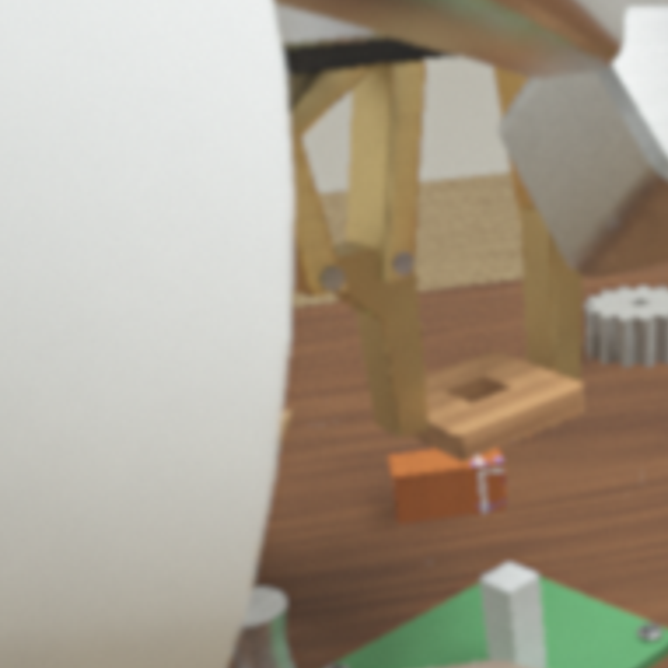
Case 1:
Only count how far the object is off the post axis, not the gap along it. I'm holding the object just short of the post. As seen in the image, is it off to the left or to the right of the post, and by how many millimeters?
To the left, 2.8 mm
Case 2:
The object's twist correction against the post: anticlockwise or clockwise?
The twist correction is anticlockwise.
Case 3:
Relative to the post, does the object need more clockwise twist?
No.
